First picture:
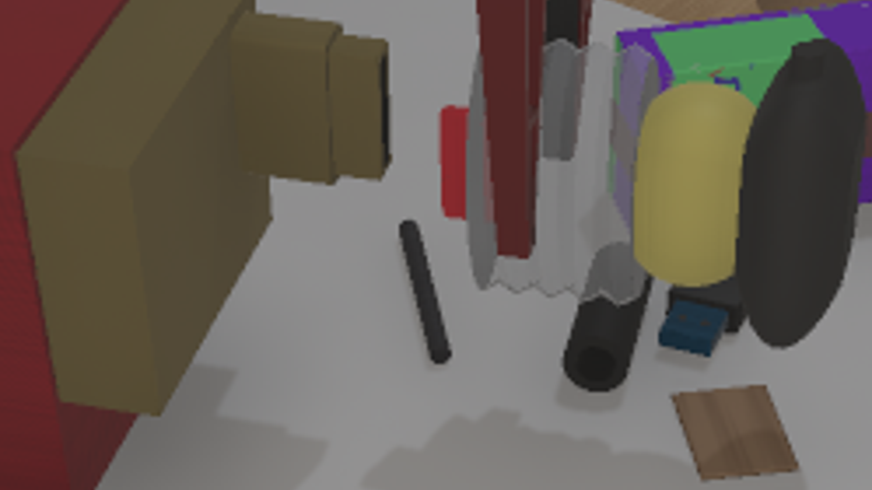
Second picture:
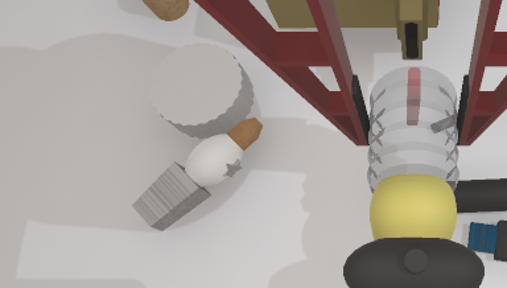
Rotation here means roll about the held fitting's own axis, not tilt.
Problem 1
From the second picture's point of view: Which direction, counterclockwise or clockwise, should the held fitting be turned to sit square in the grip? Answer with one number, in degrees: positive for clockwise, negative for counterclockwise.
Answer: -3
